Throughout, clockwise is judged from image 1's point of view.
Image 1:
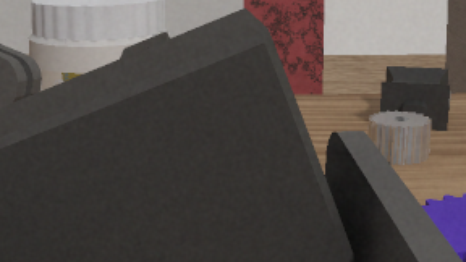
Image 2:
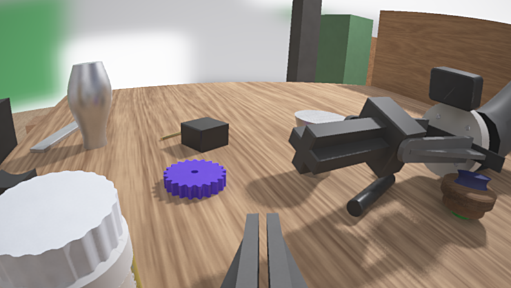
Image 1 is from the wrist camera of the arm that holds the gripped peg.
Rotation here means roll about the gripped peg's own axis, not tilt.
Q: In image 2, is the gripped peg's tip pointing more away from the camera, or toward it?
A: Toward

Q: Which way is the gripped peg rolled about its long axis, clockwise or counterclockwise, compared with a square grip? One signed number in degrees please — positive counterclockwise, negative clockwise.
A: 21.5

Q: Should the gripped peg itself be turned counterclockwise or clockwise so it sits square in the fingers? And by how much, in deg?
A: Clockwise, 21.5 degrees
